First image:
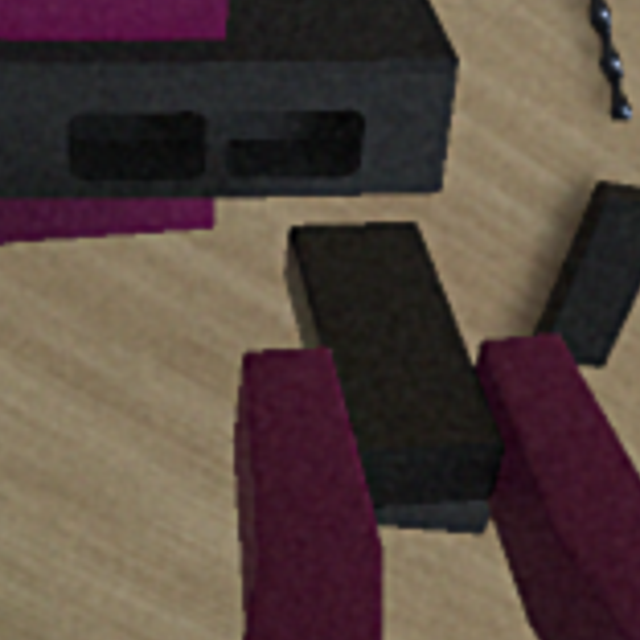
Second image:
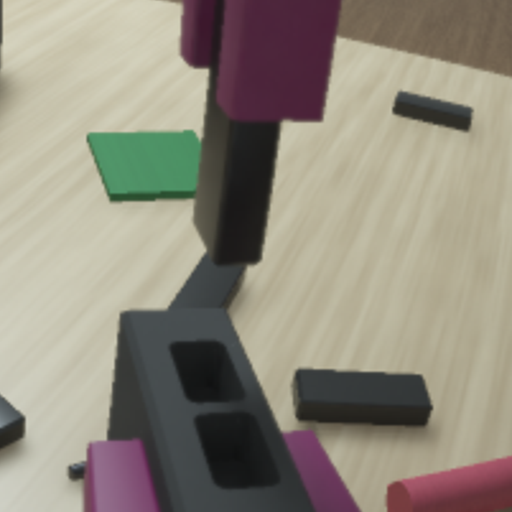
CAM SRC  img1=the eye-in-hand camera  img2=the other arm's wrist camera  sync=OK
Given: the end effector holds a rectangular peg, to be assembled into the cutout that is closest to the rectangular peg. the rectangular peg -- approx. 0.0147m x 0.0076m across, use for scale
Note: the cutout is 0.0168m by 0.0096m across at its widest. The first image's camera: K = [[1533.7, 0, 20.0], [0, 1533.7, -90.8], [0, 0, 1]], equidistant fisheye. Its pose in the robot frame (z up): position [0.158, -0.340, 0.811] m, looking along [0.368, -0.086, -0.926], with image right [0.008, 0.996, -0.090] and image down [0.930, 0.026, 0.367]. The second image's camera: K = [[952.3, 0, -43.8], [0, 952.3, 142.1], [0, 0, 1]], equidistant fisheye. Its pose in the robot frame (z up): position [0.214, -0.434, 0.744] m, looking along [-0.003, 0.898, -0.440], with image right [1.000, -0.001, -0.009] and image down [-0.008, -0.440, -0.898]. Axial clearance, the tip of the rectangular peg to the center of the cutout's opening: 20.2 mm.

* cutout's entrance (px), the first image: [295, 144]
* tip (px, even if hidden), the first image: [349, 245]
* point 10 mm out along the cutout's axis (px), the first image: [307, 188]
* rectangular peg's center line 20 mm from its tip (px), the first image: [386, 359]
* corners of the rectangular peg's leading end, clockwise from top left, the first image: [295, 226], [408, 223], [401, 263], [291, 267]
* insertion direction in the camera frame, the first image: [0.02, -0.38, 0.93]
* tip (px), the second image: [224, 246]
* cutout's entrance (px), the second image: [206, 370]
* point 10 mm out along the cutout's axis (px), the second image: [214, 316]
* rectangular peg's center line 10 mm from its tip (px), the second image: [233, 185]
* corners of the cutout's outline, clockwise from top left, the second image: [166, 341], [223, 339], [249, 400], [187, 403]
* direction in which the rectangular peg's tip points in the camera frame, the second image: [-0.01, 0.94, 0.35]
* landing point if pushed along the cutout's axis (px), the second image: [208, 358]
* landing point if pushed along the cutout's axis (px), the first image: [321, 152]
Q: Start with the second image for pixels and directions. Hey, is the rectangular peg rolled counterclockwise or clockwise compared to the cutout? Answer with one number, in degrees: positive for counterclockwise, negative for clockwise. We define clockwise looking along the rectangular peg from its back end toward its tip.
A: -1
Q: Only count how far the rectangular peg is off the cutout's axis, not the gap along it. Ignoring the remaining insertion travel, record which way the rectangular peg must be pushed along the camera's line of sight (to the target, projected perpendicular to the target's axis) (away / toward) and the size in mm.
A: Toward, 3.5 mm
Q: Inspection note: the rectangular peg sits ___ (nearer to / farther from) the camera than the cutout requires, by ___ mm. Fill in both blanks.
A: Farther from, 3.5 mm
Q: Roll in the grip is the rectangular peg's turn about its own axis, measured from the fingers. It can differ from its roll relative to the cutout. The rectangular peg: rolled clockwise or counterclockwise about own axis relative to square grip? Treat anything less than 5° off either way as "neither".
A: neither
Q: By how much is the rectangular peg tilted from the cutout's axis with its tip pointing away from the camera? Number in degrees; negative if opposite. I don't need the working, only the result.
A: -2
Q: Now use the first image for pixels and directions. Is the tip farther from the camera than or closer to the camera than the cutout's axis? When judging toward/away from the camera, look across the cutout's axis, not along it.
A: farther
